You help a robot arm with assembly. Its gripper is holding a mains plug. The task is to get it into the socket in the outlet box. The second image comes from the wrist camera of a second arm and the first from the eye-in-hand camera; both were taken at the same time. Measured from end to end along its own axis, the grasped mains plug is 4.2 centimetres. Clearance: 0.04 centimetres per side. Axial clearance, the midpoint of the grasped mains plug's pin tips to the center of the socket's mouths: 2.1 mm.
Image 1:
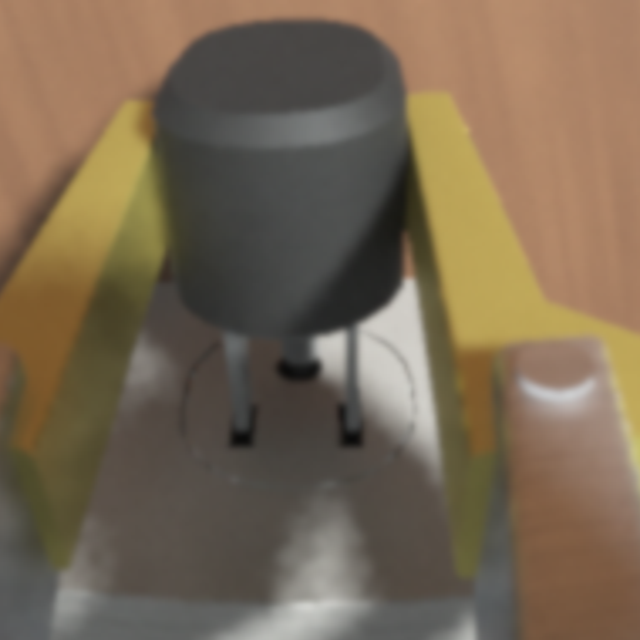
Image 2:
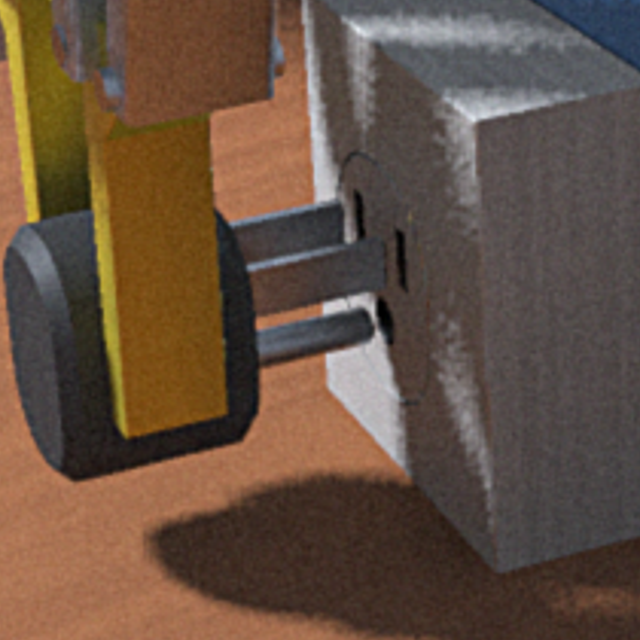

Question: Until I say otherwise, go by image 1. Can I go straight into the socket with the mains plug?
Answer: Yes. It's lined up and straight, so slide it straight in.
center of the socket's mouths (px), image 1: (297, 397)
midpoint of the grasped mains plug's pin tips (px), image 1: (299, 385)
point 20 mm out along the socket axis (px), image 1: (290, 266)
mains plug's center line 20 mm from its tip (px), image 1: (291, 250)
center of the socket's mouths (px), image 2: (382, 278)
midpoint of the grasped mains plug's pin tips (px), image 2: (366, 280)
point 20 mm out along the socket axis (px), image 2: (228, 312)
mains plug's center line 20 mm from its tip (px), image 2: (212, 316)
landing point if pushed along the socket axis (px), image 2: (381, 277)
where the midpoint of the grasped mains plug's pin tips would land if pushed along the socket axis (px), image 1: (300, 397)

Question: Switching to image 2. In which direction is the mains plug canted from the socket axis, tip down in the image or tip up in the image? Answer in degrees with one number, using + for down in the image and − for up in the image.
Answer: -0.2
